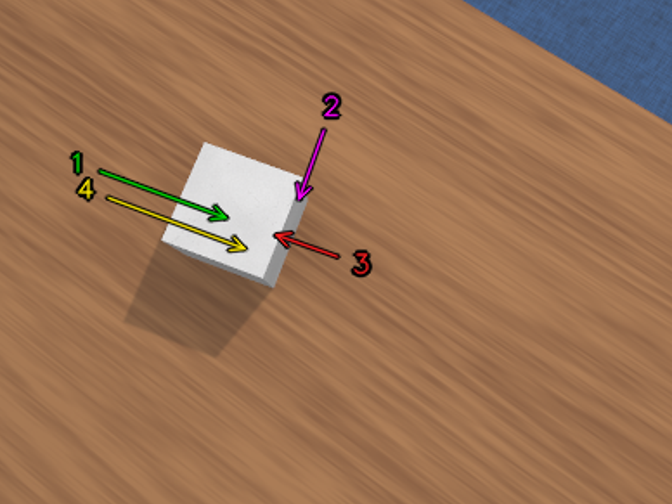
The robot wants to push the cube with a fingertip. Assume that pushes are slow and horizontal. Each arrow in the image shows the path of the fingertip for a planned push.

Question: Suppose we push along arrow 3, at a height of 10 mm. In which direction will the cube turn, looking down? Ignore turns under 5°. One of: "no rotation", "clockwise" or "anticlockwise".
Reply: no rotation
